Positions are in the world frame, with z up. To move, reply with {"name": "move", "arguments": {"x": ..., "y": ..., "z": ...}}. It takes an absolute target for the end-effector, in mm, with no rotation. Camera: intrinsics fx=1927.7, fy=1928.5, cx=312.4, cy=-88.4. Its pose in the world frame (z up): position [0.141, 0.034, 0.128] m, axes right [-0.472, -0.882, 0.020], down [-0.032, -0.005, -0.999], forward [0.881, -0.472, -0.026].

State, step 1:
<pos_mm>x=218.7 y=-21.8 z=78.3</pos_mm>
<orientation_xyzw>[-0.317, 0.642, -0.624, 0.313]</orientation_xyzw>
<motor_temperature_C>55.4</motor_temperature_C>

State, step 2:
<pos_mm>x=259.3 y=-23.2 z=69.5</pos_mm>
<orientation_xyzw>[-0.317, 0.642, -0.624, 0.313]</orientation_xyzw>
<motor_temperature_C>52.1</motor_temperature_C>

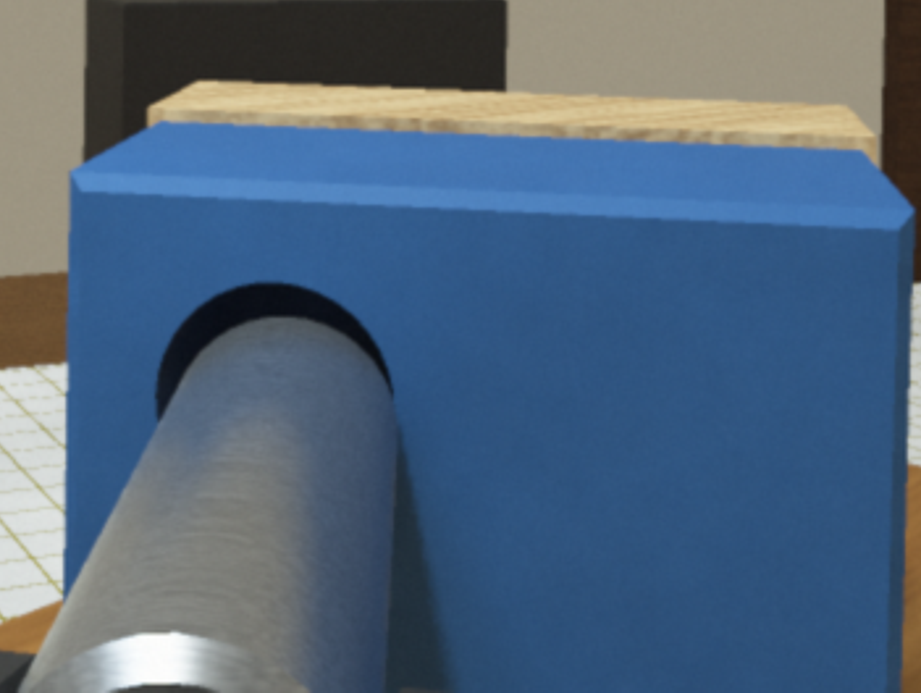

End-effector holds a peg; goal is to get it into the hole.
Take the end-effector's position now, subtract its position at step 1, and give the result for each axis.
x=40.6 y=-1.4 z=-8.8
